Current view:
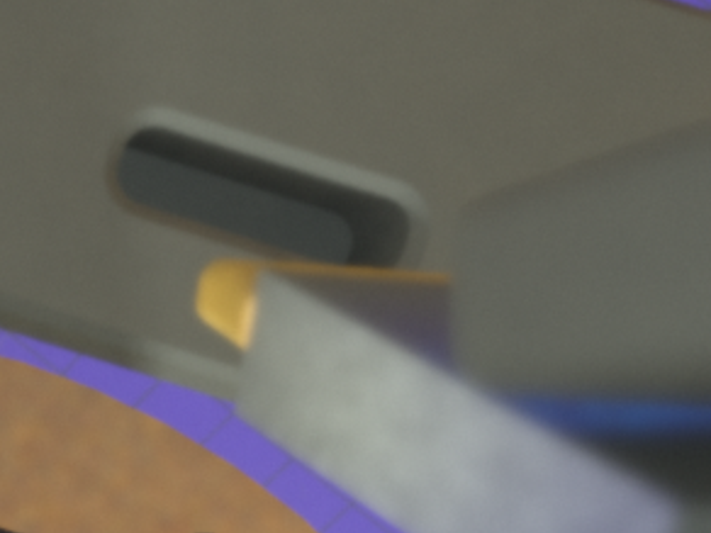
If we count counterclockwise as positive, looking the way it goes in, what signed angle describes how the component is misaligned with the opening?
13.3°
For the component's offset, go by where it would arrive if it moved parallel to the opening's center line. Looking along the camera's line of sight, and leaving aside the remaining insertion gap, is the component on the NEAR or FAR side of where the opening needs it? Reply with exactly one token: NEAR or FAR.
NEAR
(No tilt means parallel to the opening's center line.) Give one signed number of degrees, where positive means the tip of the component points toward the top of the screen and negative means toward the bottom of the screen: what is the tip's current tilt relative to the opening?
16.3
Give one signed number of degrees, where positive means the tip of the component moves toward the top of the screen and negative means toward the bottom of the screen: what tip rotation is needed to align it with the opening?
-16.3
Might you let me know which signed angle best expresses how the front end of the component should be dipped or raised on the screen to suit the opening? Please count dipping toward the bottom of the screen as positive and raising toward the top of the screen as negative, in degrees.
+16.3°
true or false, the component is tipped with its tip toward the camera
true
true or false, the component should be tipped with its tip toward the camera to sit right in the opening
false
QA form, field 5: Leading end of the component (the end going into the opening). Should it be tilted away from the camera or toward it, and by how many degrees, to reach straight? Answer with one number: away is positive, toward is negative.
1.7°
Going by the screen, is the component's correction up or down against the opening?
The correction is up on the screen.
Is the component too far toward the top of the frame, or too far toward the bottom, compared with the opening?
Too far toward the bottom
